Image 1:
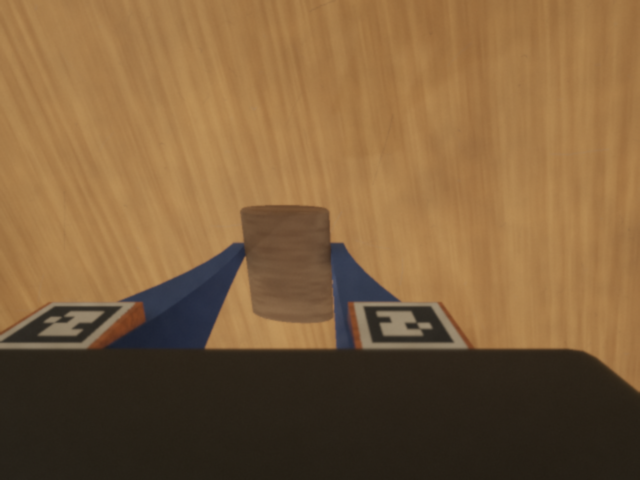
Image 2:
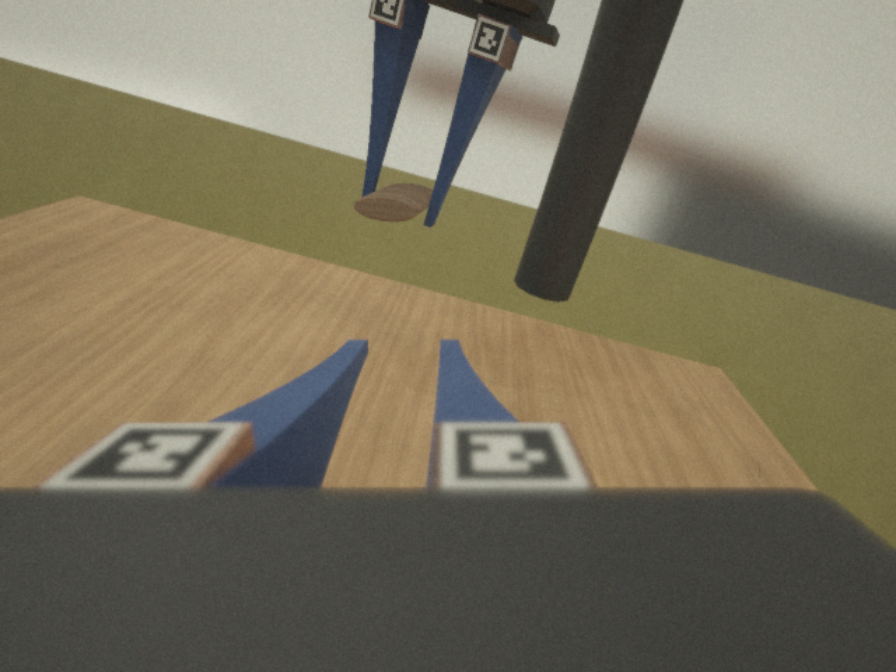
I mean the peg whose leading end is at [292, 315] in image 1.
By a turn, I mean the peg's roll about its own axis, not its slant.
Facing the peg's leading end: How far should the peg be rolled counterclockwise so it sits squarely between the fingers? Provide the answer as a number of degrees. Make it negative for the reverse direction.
-14.1

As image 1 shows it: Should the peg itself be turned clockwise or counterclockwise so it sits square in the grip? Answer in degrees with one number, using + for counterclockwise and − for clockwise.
+14.1

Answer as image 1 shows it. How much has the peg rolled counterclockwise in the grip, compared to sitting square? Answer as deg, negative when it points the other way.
-14.1
